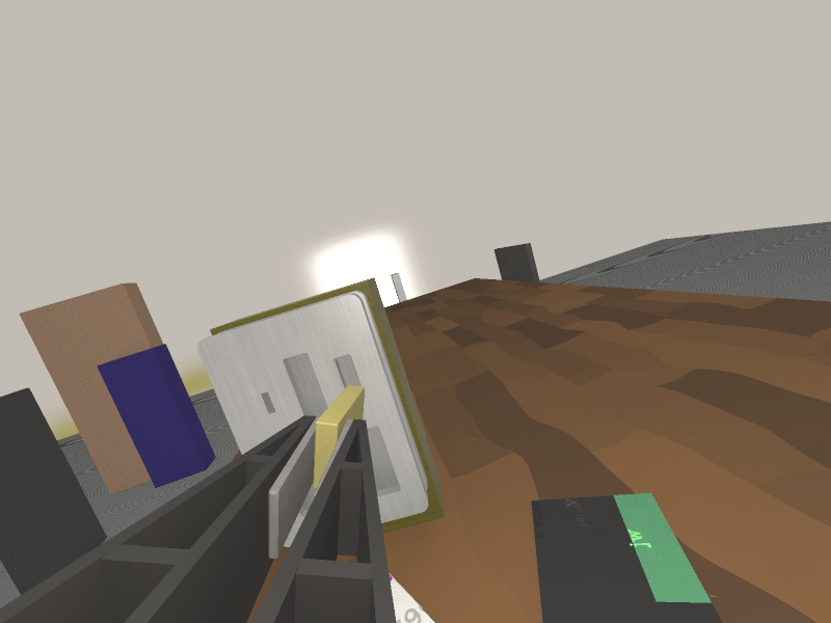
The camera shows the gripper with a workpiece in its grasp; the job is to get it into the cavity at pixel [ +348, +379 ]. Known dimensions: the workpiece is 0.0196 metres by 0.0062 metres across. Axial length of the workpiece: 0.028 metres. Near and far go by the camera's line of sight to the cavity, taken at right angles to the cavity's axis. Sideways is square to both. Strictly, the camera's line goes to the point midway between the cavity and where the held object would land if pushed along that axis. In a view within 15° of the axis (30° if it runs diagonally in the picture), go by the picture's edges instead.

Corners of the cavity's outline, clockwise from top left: (333, 360), (348, 356), (363, 398), (348, 402)
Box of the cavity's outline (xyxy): [333, 356, 363, 402]
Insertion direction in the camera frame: [0.01, -0.17, 0.99]
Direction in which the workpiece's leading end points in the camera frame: [0.11, -0.14, 0.98]
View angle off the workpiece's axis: 29°
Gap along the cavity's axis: 31.1 mm
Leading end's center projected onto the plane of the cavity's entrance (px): (367, 379)
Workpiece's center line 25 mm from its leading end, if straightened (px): (338, 453)
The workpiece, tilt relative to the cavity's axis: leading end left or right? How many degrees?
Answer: Right, 6°
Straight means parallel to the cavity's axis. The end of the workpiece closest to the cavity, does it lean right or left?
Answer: It leans right.
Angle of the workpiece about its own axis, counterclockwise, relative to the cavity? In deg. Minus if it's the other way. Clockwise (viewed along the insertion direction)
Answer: -21
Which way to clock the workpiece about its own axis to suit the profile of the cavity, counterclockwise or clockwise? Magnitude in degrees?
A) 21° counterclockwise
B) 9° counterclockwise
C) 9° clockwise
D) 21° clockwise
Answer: A
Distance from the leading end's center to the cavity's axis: 8.5 mm
